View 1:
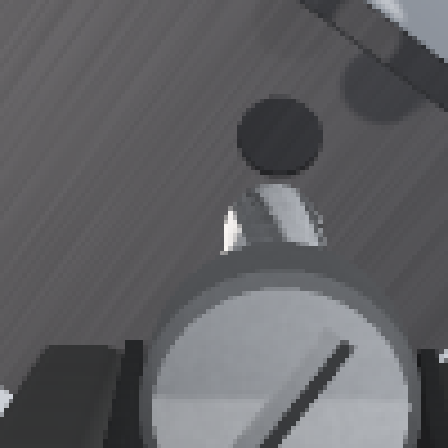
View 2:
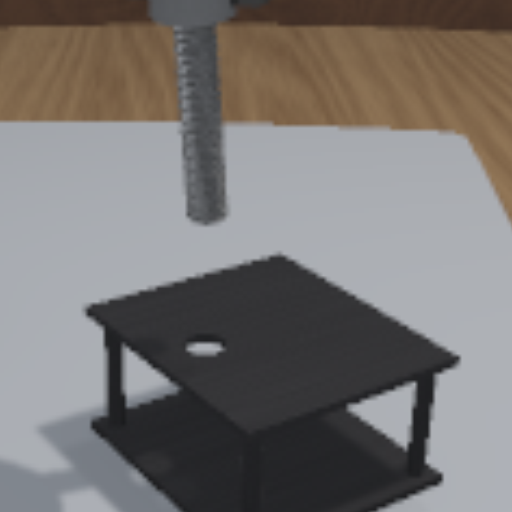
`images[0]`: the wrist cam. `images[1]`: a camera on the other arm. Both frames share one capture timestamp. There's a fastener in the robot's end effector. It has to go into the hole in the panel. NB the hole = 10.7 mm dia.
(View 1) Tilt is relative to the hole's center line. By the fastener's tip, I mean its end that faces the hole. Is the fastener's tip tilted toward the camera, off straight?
No.
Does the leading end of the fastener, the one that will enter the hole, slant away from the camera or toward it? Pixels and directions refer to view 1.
away
